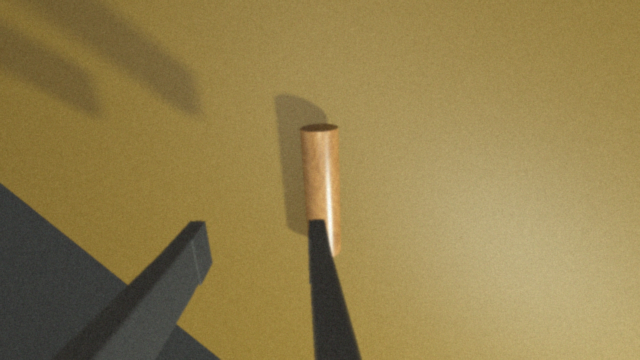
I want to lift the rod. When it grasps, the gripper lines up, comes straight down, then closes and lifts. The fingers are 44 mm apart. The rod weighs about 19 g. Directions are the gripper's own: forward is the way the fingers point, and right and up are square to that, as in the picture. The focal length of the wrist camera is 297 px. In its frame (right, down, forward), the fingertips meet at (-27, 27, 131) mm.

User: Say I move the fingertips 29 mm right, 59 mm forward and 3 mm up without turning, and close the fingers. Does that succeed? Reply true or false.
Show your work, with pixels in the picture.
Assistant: Open fingertips: (286, 182) and (357, 181)
Their height above the table: 10 mm
Way in: clear.
The fingers overlap it by 12 mm from their tips.
Width at the pads: 22 mm
Once gripped, the pads press on it head-on.
Weight: about 19 g
Center of mass: (322, 193), 7 mm horizontally from the middle of where it's gripped
The pads can hold that.
Answer: true

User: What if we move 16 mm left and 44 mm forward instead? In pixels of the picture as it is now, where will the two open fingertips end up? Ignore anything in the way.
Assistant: (207, 198) and (283, 197)

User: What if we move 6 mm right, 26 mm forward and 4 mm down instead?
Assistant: (238, 220) and (321, 219)

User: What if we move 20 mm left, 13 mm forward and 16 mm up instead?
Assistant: (170, 197) and (266, 196)
